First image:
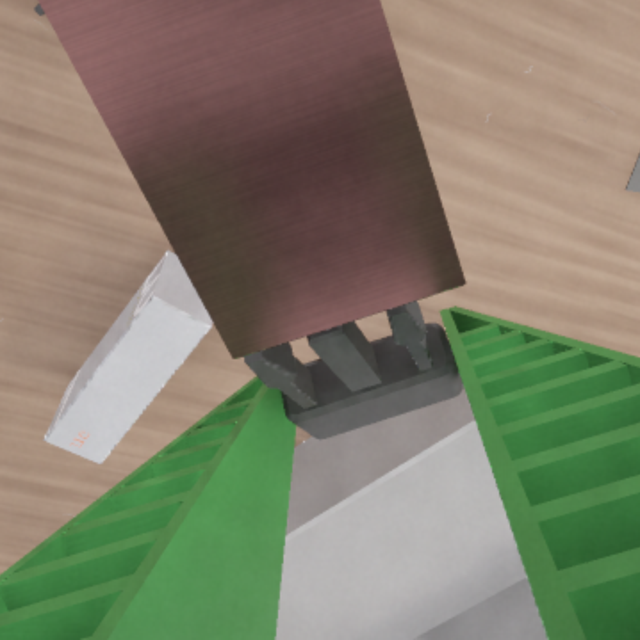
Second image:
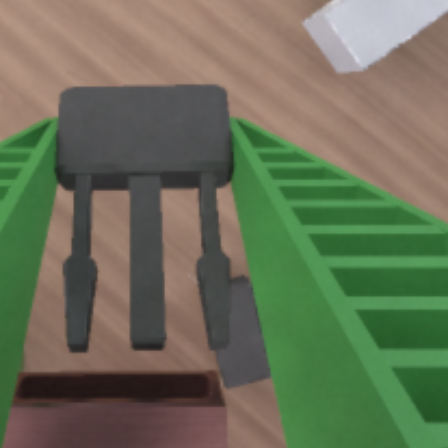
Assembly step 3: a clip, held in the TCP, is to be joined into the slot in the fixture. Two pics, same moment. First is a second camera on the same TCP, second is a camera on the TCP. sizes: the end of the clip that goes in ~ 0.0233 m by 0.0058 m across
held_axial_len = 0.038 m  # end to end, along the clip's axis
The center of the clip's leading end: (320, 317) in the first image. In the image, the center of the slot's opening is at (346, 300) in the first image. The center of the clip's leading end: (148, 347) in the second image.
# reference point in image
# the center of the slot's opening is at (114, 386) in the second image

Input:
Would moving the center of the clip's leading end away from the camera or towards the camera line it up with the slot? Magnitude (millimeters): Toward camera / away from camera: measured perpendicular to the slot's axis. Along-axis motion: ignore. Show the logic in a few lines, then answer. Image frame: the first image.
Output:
The first image: leading end at (320, 317), slot at (346, 300)
The second image: leading end at (148, 347), slot at (114, 386)
Let g be the gap along the axis, d the offset away from the first image's camera, and s the offset to the right in the first image
s ≈ -3.7 mm
In the first image it looks 0.7 mm out along the axis: 0.84 g - 0.55 d - 0.02 s = 0.7
In the second image it looks 4.3 mm out along the axis: 0.92 g + 0.37 d + 0.09 s = 4.3
Solving: g = 3.4 mm, d = 4.1 mm
Answer: 4.1 mm towards
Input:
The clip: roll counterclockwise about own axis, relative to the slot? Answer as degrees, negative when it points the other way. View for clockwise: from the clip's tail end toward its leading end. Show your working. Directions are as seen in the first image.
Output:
Across its leading end, its midline runs from (241, 343) to (400, 290)
Matched to the slot, that would run from (241, 343) to (400, 290)
So it's rolled about 0°
Answer: 0
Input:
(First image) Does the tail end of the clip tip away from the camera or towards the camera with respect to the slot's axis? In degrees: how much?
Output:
30 degrees away
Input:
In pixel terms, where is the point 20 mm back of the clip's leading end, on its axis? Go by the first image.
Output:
(358, 364)
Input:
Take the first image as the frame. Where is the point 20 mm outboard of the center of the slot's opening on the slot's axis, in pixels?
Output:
(395, 419)
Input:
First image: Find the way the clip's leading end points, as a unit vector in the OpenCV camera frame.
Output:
[-0.23, -0.49, -0.84]
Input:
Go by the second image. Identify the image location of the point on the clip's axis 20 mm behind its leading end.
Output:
(145, 199)
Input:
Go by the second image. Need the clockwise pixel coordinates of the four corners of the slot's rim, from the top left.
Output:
(23, 375), (207, 374), (213, 397), (13, 399)
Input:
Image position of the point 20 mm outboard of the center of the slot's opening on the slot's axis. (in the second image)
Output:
(113, 221)
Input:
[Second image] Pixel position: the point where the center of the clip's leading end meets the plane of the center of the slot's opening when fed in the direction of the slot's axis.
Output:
(148, 374)
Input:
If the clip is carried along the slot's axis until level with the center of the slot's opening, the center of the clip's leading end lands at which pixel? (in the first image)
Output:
(311, 295)
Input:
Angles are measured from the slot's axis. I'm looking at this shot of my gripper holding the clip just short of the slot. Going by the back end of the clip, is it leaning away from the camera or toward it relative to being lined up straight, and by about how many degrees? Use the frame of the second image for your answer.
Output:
Away from the camera, 31°
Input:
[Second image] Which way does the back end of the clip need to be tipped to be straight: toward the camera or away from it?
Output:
The back end needs to be tipped toward the camera.
